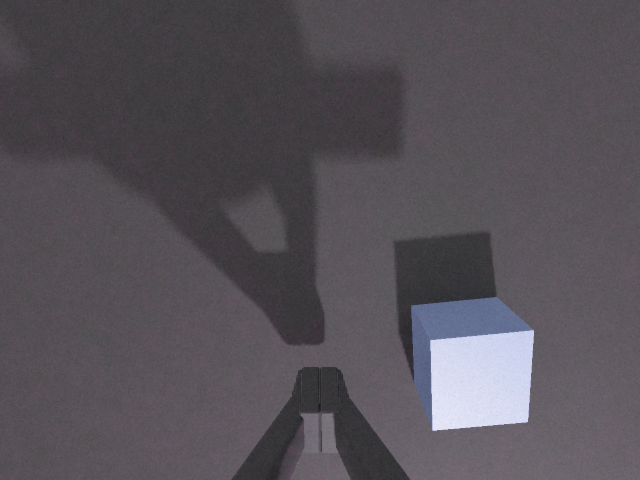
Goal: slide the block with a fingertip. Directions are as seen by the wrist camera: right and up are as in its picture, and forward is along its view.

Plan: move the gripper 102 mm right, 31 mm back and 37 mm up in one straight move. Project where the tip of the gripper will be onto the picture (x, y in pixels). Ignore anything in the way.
[606, 318]

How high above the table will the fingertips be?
39 mm

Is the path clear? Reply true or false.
false

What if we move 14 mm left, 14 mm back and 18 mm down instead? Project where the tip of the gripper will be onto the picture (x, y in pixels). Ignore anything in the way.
[284, 442]

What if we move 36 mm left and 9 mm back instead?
[234, 393]
